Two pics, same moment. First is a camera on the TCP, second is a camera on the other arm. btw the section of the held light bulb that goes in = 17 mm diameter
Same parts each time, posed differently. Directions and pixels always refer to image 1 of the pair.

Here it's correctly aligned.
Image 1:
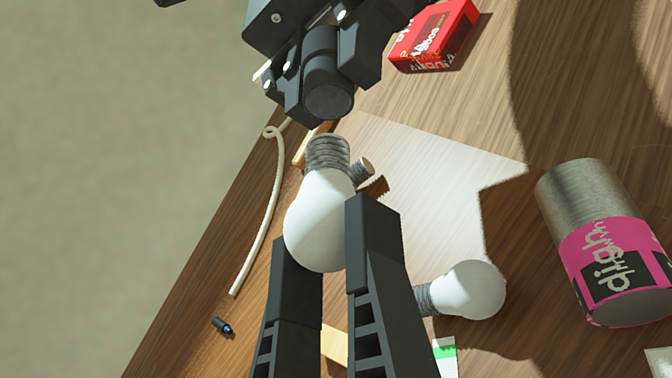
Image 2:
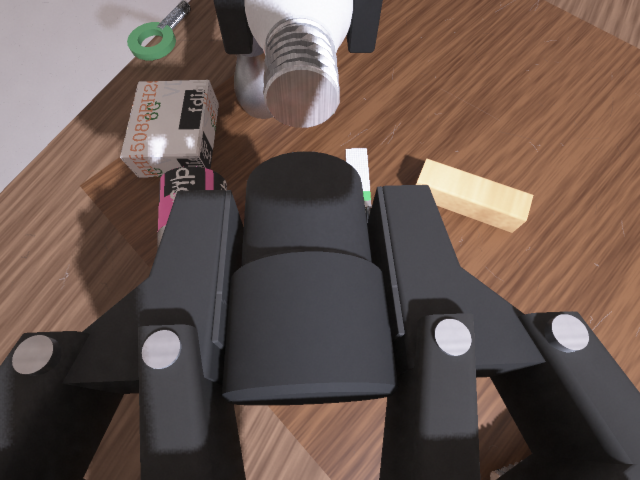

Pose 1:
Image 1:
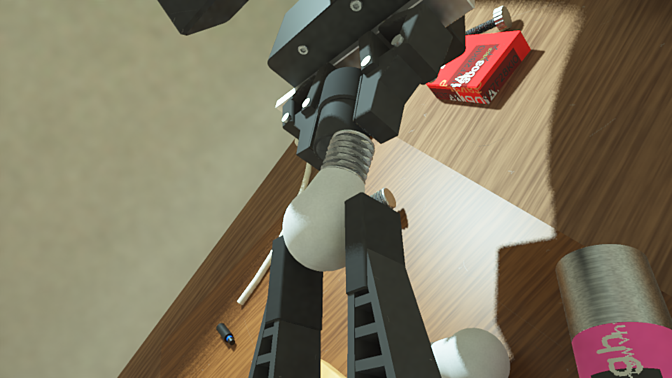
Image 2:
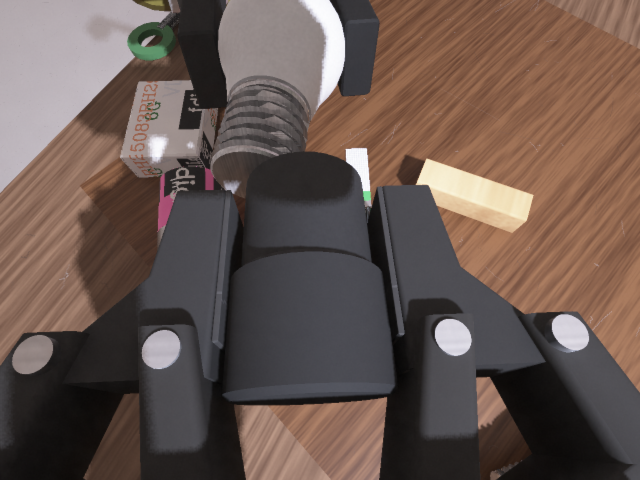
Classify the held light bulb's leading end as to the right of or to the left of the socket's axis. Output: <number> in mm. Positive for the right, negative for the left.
4.5

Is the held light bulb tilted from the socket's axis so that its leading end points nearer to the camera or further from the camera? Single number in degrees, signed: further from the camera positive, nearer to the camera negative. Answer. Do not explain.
-5

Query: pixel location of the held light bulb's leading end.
(353, 143)

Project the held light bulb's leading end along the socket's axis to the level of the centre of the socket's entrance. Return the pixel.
(354, 140)

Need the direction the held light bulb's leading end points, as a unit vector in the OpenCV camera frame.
[0.28, -0.84, 0.47]

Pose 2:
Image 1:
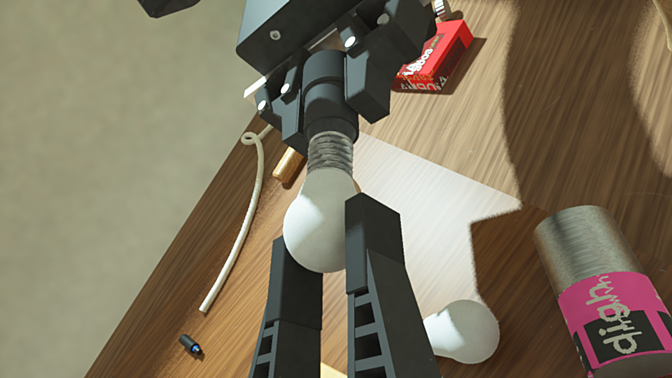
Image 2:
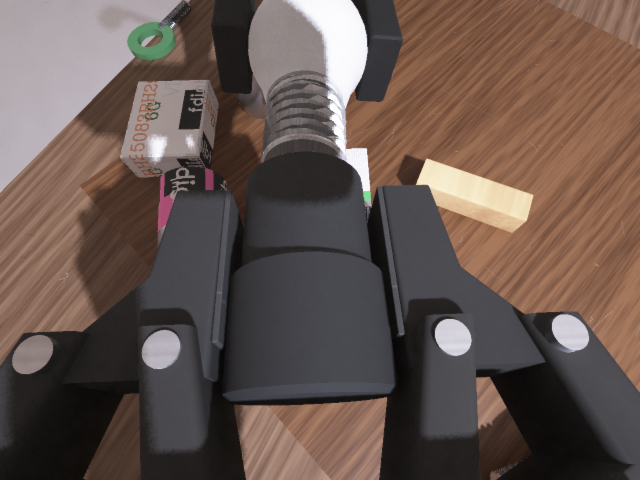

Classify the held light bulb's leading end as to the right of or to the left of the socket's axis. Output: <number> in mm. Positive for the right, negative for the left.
0.0

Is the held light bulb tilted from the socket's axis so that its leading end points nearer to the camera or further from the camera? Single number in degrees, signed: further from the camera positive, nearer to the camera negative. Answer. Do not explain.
-2

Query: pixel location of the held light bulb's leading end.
(331, 144)

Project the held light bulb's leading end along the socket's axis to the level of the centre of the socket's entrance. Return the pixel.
(331, 134)

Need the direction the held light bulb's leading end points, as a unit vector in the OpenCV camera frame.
[0.04, -0.84, 0.54]

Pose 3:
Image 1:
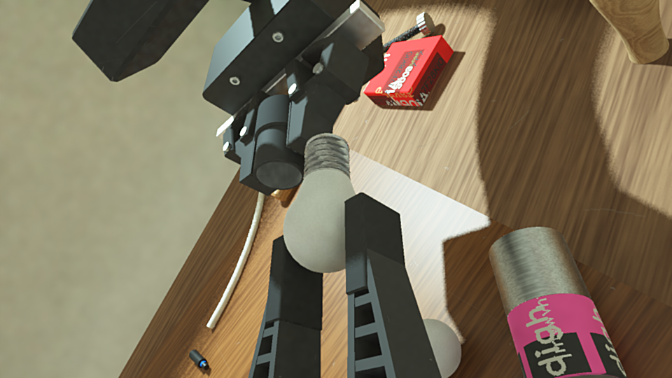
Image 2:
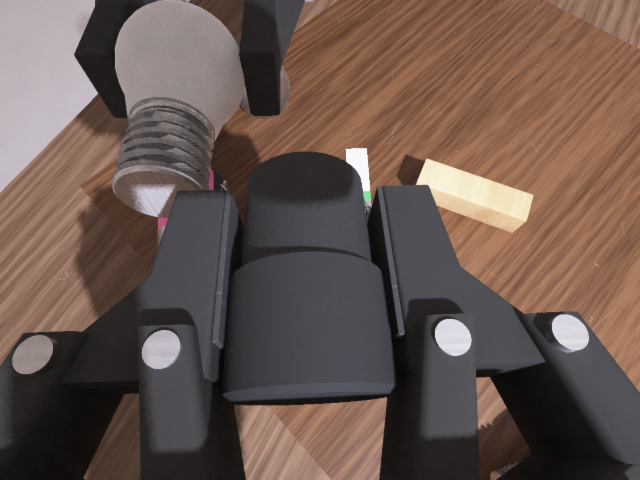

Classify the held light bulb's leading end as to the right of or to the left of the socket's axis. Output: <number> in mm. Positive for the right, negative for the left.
18.2

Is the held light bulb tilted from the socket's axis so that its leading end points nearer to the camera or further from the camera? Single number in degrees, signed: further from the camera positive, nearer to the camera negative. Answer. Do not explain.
0

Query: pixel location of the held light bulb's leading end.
(327, 147)

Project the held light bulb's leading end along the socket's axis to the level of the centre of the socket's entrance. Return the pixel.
(327, 146)

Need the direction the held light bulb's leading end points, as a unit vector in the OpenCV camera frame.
[-0.01, -0.82, 0.57]
